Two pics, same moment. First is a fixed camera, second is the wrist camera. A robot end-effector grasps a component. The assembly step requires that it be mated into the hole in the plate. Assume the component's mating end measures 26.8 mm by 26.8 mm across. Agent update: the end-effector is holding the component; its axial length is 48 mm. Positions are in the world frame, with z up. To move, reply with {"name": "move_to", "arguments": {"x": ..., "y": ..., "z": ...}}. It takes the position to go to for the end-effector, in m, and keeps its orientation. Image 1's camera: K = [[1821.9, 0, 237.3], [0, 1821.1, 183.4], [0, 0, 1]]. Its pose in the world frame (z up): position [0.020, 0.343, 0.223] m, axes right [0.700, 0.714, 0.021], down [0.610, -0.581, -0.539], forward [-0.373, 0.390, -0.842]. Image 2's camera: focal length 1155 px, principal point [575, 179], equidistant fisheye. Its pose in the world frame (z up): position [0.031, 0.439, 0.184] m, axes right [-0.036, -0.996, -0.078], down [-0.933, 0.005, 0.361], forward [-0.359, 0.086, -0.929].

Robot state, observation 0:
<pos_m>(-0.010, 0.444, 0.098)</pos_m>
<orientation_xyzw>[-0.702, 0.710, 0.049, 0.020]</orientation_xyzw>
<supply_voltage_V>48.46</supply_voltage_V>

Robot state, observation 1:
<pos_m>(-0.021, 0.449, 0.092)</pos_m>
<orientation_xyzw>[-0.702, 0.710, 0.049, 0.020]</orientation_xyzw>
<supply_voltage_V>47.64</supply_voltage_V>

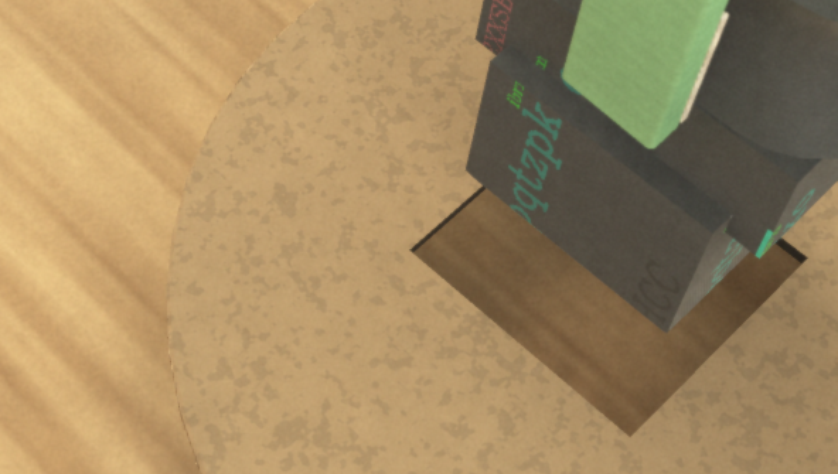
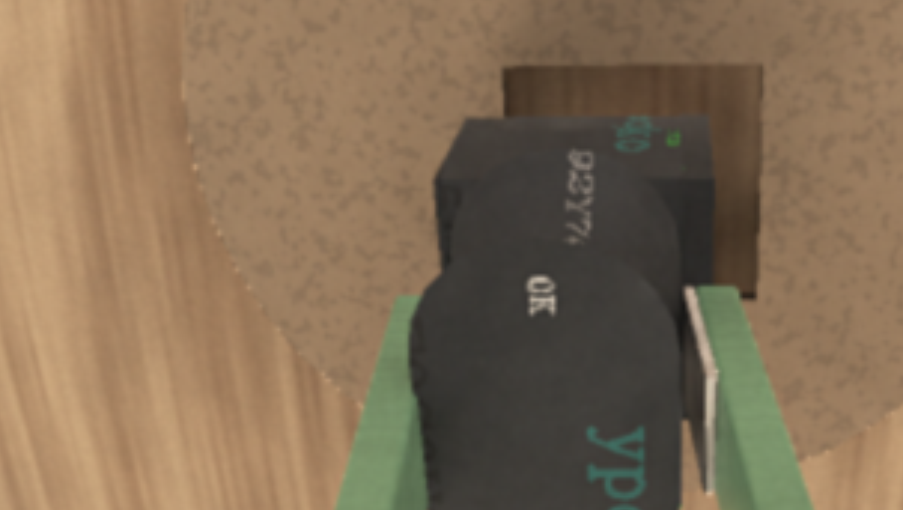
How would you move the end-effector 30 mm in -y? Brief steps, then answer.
Now at (-0.021, 0.449, 0.092)
Move by (0.000, -0.030, 0.000)
x: -0.021 + 0.000 = -0.021
y: 0.449 - 0.030 = 0.419
z: 0.092 + 0.000 = 0.092
Answer: {"name": "move_to", "arguments": {"x": -0.021, "y": 0.419, "z": 0.092}}
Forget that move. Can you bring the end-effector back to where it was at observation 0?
{"name": "move_to", "arguments": {"x": -0.010, "y": 0.444, "z": 0.098}}
